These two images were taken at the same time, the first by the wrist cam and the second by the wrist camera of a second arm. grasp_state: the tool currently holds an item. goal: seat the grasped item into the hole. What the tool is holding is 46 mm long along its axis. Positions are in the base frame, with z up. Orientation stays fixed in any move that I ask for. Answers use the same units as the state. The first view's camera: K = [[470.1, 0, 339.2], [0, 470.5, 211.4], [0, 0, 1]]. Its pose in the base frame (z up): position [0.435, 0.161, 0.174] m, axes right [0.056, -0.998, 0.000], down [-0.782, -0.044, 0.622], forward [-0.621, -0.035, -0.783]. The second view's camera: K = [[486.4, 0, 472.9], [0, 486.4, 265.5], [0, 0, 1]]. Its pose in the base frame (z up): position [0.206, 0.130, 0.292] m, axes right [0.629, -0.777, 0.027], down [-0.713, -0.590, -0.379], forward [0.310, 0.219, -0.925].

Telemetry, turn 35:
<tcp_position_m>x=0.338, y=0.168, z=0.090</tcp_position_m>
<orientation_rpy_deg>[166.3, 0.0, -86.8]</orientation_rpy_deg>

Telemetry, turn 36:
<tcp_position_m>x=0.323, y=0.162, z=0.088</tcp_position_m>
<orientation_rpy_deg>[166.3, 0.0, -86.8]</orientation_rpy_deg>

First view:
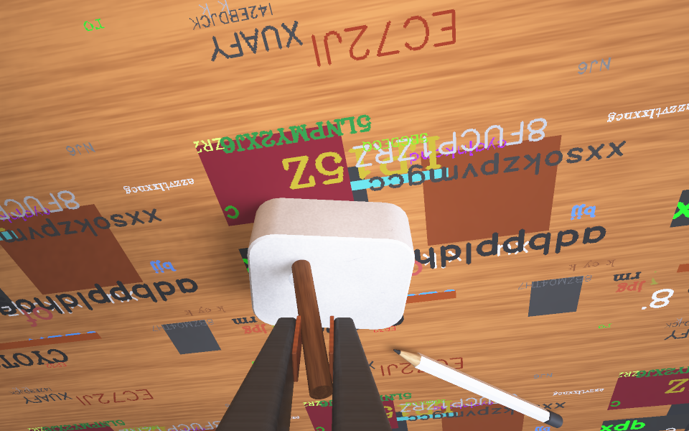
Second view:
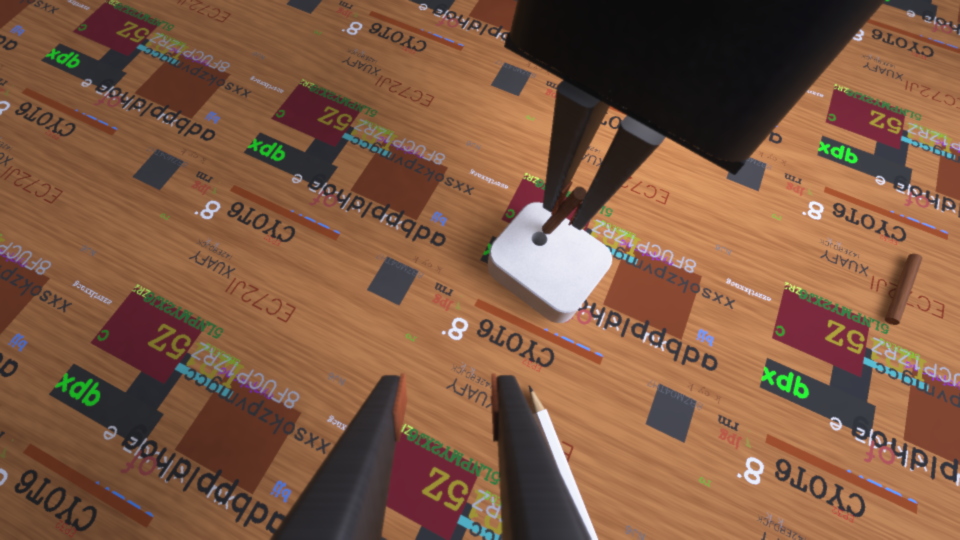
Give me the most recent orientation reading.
[166.3, 0.0, -86.8]
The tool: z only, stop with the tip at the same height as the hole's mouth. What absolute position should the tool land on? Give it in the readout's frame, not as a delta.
x=0.323, y=0.162, z=0.087
